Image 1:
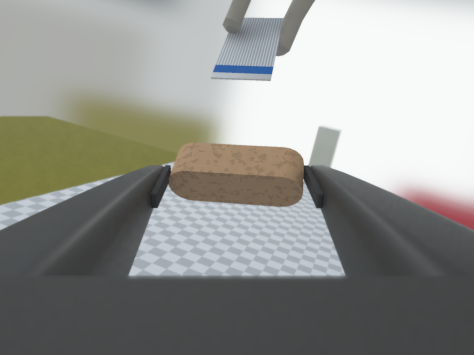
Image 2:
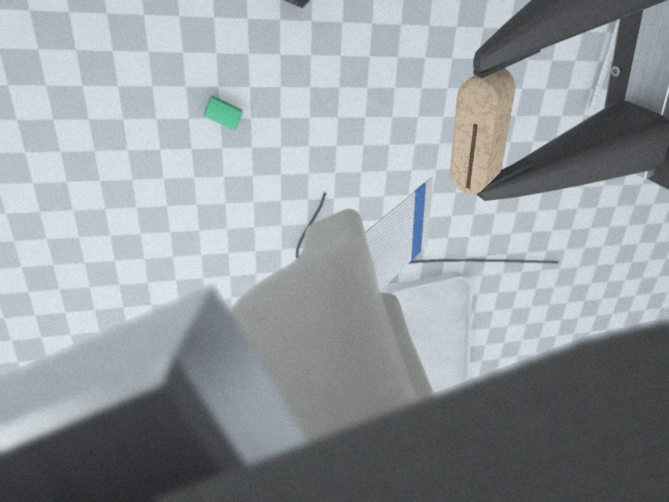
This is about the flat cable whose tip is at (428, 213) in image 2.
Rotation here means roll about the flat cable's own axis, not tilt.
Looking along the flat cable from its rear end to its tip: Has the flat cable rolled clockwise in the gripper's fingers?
Yes
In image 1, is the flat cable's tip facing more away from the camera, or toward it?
Toward
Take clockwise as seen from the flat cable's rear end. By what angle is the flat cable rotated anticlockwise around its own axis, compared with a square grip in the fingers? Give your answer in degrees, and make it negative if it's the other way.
-28
